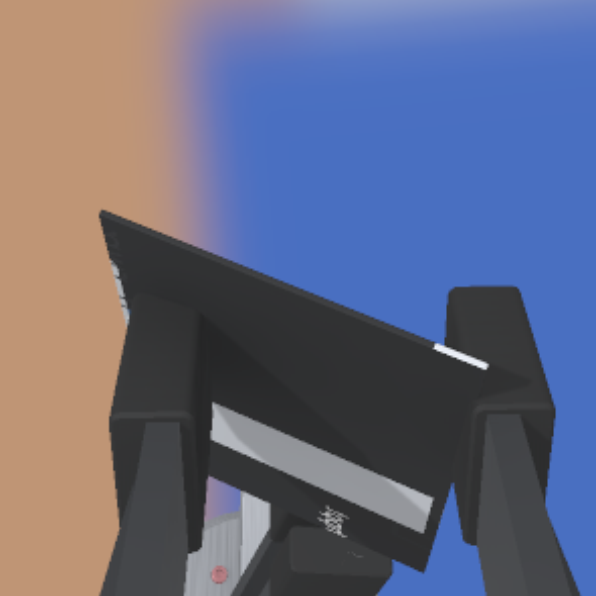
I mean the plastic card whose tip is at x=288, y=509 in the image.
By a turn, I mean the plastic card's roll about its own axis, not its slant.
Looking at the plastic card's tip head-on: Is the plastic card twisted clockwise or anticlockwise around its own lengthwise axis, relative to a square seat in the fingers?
Anticlockwise
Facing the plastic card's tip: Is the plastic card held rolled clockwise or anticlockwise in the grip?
Anticlockwise
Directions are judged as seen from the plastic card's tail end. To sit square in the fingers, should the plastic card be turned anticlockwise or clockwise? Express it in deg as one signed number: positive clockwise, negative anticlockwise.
-25
